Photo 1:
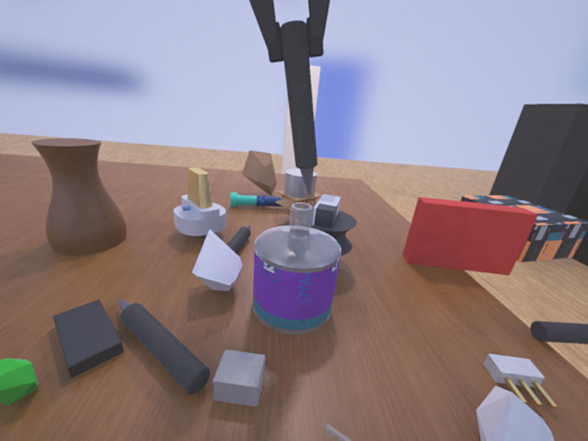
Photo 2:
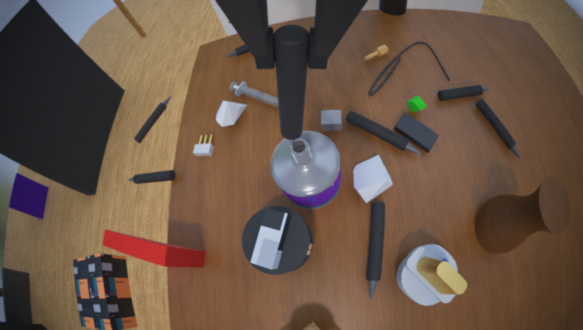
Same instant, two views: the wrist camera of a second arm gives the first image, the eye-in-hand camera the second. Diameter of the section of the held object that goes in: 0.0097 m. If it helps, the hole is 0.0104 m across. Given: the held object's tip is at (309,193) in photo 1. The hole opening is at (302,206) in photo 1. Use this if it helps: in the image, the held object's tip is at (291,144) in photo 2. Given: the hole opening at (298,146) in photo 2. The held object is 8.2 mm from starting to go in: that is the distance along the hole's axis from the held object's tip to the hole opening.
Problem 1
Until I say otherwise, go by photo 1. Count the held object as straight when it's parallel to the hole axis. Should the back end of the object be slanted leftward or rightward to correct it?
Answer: It should be slanted rightward.
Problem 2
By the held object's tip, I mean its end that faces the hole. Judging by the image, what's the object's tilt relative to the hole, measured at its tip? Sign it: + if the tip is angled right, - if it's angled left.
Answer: 11°
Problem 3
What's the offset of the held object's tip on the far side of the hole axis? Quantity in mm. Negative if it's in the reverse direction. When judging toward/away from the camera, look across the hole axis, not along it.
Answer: 2.3
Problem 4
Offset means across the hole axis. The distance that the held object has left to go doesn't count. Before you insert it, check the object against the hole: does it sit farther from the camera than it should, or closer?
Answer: Farther
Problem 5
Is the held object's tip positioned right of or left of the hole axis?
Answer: Right
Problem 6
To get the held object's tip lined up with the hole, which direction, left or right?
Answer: Left
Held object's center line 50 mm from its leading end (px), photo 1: (301,113)
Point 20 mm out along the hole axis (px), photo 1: (305,176)
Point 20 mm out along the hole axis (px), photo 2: (293,133)
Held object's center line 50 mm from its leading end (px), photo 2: (291,100)
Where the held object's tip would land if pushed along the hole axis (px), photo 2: (293,149)
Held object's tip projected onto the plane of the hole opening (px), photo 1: (308,205)
